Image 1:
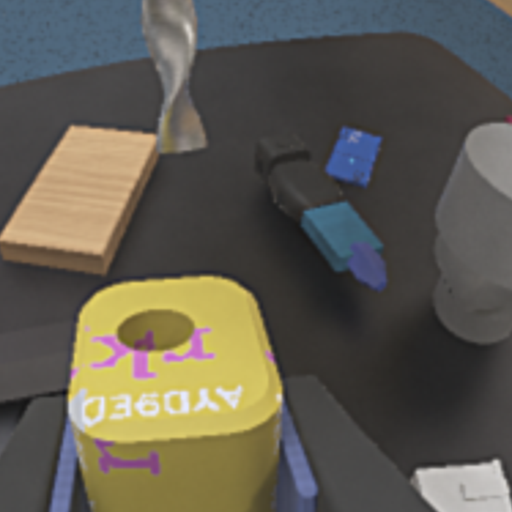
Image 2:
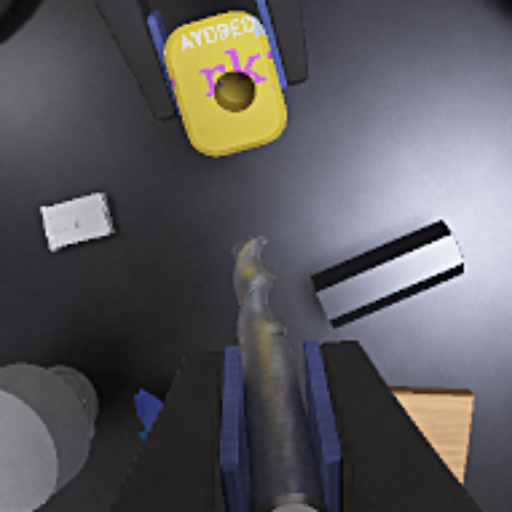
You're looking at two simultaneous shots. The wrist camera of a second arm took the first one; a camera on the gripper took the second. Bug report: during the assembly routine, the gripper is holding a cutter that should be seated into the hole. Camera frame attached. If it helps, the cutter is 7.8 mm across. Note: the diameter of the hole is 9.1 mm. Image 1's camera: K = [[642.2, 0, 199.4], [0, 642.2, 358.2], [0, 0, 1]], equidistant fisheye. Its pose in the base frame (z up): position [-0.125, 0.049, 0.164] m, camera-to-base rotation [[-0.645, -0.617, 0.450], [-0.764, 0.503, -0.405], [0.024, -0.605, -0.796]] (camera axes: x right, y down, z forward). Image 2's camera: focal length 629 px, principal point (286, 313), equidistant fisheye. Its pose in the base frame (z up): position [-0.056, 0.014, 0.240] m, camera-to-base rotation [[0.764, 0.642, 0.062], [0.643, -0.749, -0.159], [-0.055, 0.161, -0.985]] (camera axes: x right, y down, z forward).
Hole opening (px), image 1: (155, 329)
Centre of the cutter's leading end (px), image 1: (181, 148)
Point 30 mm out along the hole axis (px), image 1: (133, 64)
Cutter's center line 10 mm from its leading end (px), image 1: (175, 82)
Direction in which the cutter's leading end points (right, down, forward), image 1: [0.08, 0.84, 0.54]
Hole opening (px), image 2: (235, 91)
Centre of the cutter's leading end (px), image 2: (249, 245)
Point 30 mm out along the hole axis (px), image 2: (231, 107)
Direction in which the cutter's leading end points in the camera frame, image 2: [-0.11, -0.47, 0.88]
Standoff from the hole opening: 12 mm
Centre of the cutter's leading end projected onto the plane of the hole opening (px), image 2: (249, 227)
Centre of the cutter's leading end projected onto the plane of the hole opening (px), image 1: (185, 221)
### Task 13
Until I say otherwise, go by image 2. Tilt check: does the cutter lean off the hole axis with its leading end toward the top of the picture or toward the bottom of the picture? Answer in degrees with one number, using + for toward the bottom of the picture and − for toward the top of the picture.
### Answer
-3
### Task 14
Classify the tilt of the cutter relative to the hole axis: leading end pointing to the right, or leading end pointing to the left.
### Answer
Left
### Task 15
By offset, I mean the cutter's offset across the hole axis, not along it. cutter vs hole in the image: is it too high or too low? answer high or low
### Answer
low
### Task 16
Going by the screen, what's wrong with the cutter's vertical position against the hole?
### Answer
It's low
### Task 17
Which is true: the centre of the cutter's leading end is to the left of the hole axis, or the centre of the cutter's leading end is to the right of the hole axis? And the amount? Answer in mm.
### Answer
2 mm right
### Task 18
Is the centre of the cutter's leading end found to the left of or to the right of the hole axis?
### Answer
Right
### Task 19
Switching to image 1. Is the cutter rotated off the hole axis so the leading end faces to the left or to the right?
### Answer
Right
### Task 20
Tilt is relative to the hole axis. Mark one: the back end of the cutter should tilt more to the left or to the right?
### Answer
right
